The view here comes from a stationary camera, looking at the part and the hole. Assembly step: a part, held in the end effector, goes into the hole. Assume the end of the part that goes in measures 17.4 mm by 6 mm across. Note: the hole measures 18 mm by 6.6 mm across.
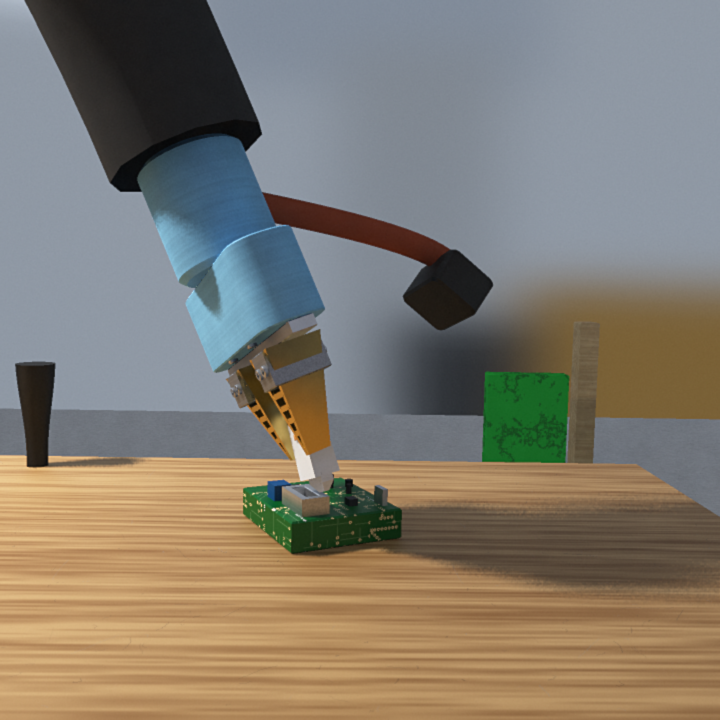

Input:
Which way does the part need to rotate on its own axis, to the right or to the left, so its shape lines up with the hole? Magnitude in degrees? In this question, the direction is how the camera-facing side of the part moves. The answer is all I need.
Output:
right, 2°

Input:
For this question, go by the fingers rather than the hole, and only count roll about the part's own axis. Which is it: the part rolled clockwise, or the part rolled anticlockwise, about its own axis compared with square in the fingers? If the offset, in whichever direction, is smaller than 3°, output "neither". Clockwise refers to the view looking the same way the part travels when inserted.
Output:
neither

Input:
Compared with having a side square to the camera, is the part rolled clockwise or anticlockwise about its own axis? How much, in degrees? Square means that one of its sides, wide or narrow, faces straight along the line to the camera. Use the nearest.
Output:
anticlockwise, 21°

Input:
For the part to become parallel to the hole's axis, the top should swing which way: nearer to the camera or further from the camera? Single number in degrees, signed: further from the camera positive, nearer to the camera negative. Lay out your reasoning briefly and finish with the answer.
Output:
If it were straight, the part would be seen about 75° from end-on
It's seen about 88° from end-on
Its top leans 88 - 75 = 13° further from the camera, so its bottom points nearer to the camera
So: -13
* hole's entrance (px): (305, 491)
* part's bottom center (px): (324, 491)
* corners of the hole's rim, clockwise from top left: (292, 487), (304, 486), (319, 495), (306, 496)
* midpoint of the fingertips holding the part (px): (310, 453)
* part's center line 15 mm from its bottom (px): (315, 460)
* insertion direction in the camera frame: [-0.02, 0.99, 0.10]
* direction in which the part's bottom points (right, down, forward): [0.27, 0.96, -0.10]
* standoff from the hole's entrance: 2.0 mm
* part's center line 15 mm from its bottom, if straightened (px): (324, 460)
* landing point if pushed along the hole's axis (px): (324, 495)
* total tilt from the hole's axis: 21°
